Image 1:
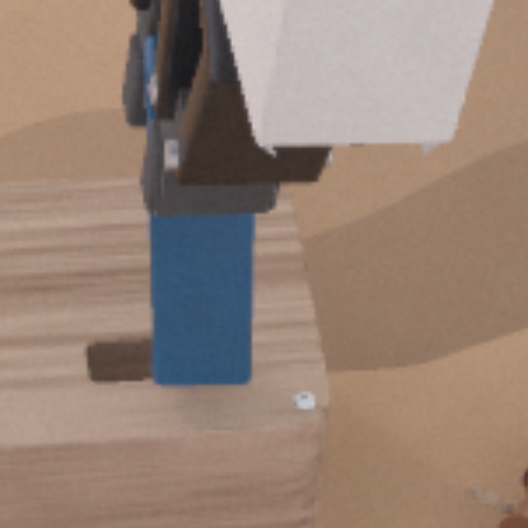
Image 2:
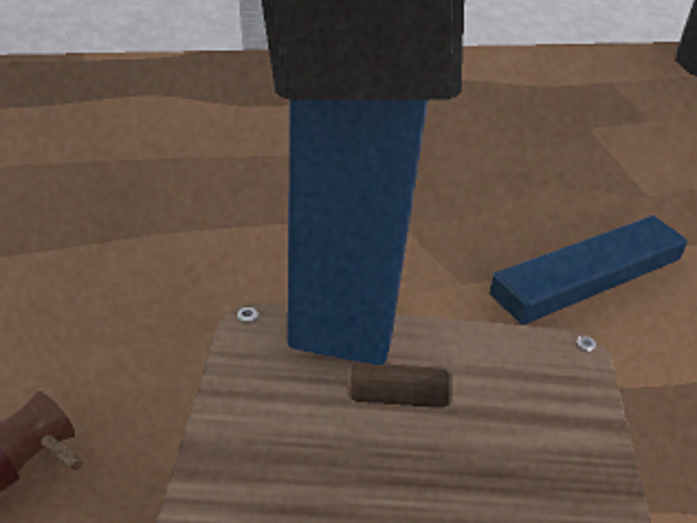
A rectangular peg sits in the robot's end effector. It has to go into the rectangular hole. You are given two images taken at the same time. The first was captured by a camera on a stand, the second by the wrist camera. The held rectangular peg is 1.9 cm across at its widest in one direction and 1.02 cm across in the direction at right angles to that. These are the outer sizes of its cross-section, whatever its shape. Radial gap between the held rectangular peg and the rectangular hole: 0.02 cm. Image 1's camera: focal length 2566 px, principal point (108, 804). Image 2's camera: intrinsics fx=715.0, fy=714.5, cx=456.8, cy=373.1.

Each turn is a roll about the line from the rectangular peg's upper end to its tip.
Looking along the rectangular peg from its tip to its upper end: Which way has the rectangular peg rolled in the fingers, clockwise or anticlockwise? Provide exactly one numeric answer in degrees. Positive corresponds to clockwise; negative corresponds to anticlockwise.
-9
